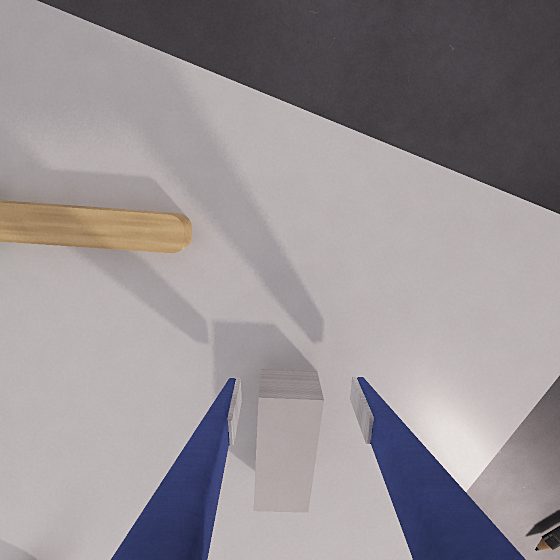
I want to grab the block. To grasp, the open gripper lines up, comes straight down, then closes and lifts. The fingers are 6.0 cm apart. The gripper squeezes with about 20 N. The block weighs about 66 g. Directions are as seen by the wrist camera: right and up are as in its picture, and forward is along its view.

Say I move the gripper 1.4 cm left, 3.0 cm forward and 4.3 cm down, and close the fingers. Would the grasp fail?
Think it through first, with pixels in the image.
Open fingertips: (226, 435) and (317, 434)
Their height above the table: 0.3 cm
Way in: clear.
The fingers overlap it by 2.2 cm from their tips.
Width at the pads: 3.4 cm
Once gripped, the pads press on it head-on.
Weight: about 66 g
Center of mass: (285, 441), 0.5 cm horizontally from the middle of where it's gripped
The pads can hold that.
Answer: No.

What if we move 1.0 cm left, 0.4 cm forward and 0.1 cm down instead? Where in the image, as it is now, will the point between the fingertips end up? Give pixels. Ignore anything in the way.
(277, 387)
